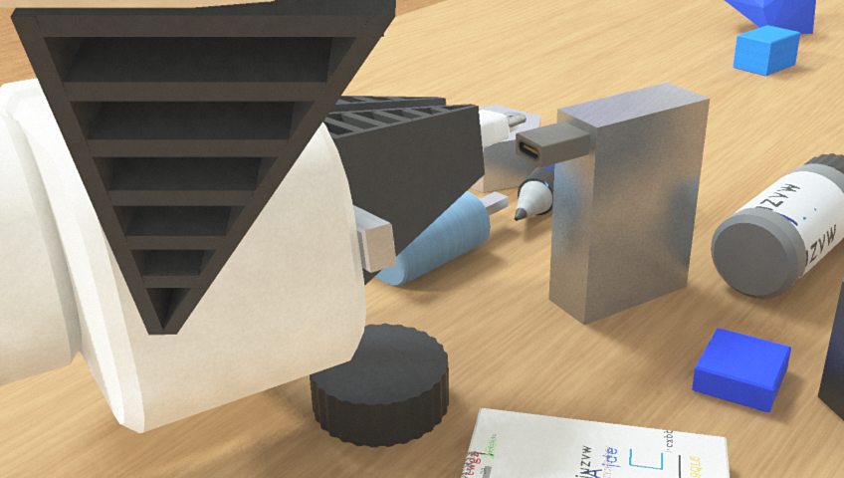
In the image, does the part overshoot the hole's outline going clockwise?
No.
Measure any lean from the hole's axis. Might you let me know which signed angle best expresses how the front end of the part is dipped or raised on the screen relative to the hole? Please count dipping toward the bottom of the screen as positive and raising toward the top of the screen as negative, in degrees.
-5°
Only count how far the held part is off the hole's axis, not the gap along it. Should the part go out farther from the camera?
Yes
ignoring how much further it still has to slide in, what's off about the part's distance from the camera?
it's too close
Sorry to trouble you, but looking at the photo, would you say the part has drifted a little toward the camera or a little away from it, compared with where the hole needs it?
toward
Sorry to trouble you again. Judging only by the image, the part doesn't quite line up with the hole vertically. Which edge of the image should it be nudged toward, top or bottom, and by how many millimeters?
Bottom, 9.5 mm
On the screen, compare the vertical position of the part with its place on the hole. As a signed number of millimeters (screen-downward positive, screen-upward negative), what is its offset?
-9.5 mm
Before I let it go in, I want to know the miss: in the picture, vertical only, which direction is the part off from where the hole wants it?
Up
